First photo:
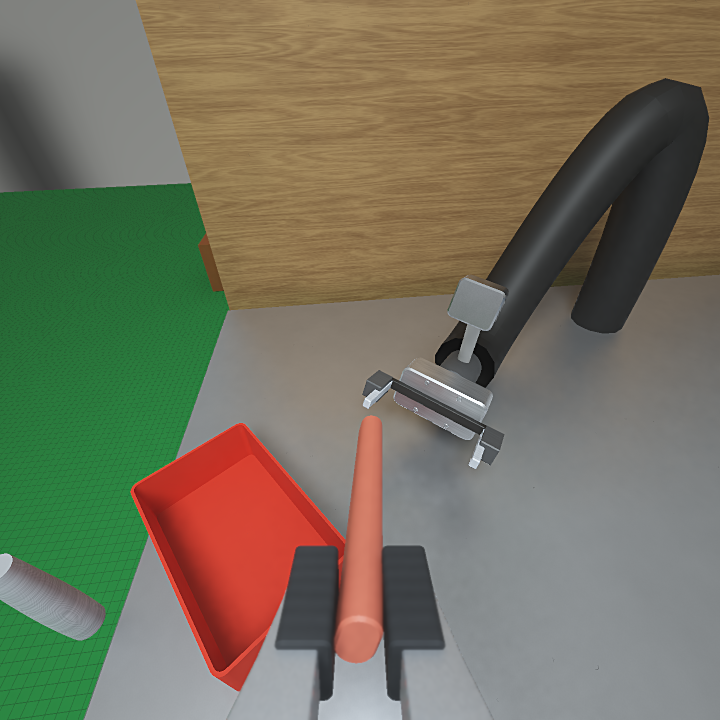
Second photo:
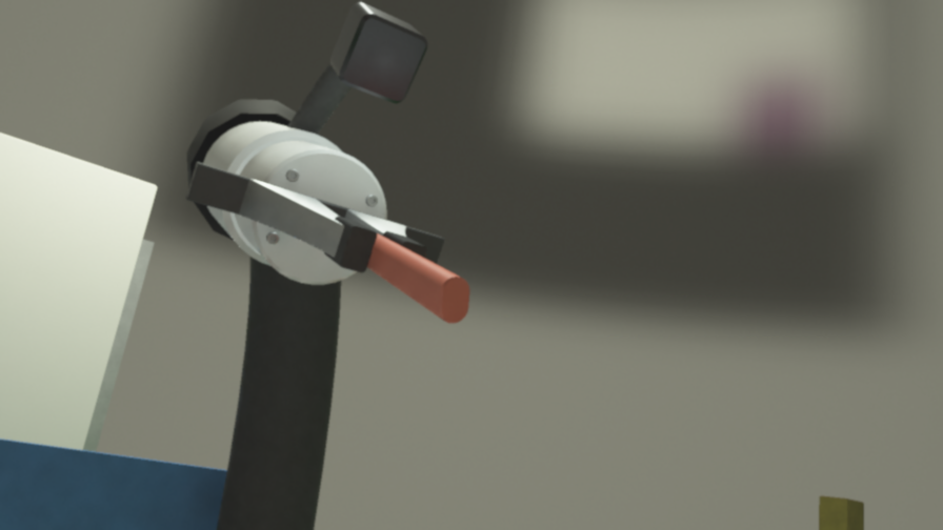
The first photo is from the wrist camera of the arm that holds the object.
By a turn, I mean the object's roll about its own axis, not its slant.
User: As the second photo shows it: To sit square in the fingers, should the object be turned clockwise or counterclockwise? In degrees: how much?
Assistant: Clockwise, 15 degrees
